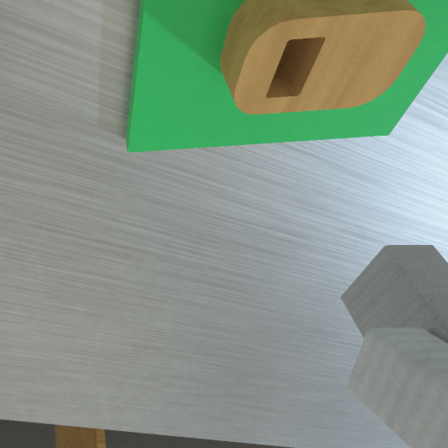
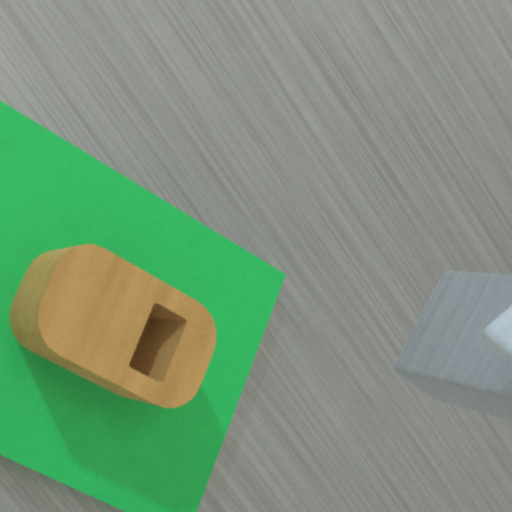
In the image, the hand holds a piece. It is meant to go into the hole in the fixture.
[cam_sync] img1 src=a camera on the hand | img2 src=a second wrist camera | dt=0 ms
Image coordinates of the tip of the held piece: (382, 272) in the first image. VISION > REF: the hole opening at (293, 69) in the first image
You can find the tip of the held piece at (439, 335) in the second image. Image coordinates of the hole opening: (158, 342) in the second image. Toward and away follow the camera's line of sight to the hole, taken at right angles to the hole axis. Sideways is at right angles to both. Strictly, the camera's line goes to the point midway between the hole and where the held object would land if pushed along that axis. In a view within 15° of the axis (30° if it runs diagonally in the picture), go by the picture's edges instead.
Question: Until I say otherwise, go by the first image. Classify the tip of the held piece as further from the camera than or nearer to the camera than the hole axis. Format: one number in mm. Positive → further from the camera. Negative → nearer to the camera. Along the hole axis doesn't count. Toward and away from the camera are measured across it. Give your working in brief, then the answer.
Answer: The first image: tip at (382, 272), hole at (293, 69)
The second image: tip at (439, 335), hole at (158, 342)
Let g be the gap along the axis, d the offset away from the first image's camera, and s the offset to the right in the first image
s ≈ -4.5 mm
In the first image it looks 47.3 mm out along the axis: 0.63 g + 0.77 d + 0.02 s = 47.3
In the second image it looks 40.2 mm out along the axis: 0.54 g - 0.31 d - 0.78 s = 40.2
Solving: g = 70.3 mm, d = 4.1 mm
Final answer: 4.1

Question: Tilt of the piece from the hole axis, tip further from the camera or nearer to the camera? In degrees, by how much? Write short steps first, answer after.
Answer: If it were straight, the piece would be seen about 63° from end-on
It's seen about 58° from end-on
Its back end leans 63 - 58 = 5° nearer to the camera, so its tip points further from the camera
Final answer: 5 degrees further

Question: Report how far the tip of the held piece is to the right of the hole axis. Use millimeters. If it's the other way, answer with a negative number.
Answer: -4.5

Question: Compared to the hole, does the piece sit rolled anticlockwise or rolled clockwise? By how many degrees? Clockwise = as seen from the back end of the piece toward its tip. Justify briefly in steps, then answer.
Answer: Across its tip, its midline runs from (360, 297) to (409, 243)
Matched to the hole, that would run from (362, 297) to (406, 243)
So it's rolled about 4° clockwise
Final answer: 4 degrees clockwise

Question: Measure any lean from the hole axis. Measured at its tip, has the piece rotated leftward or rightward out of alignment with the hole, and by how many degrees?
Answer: Leftward, 5°

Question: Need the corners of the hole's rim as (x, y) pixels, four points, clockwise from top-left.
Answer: (287, 39), (326, 36), (299, 95), (265, 98)

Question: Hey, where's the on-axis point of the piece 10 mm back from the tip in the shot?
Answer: (407, 308)

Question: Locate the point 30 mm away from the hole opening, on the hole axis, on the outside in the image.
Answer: (331, 133)

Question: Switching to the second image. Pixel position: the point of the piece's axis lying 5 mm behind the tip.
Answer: (471, 340)

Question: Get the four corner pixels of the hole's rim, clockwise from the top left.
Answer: (154, 301), (187, 320), (162, 384), (128, 366)

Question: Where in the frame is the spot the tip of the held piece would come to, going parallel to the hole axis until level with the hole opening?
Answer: (169, 322)

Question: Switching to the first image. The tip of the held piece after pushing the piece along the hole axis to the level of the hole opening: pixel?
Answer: (283, 88)
